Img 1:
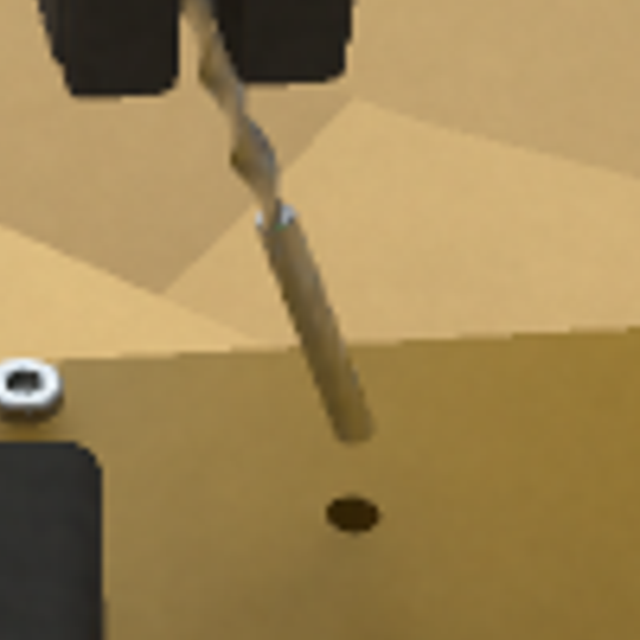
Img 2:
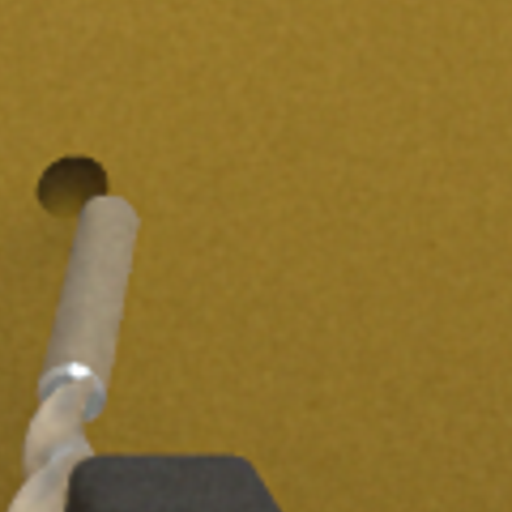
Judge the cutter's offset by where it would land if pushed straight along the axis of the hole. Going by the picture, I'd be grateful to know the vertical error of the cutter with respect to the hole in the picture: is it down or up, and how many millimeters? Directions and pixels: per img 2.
Up, 1.3 mm
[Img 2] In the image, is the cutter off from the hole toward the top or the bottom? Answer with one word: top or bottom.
top
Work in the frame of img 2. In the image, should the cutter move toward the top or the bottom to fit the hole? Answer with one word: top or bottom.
bottom
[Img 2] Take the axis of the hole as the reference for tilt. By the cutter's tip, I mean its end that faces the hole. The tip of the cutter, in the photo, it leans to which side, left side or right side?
right
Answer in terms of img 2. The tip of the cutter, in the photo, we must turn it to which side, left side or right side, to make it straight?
left
